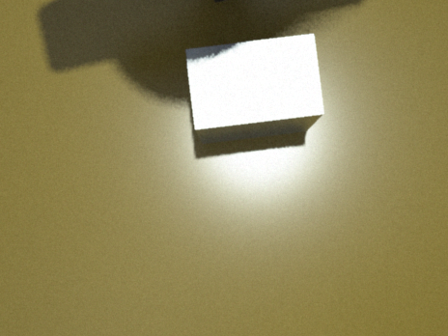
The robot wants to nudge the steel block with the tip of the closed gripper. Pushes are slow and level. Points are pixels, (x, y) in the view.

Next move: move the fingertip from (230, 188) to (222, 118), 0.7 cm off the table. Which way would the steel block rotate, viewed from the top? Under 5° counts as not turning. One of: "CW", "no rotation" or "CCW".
CW
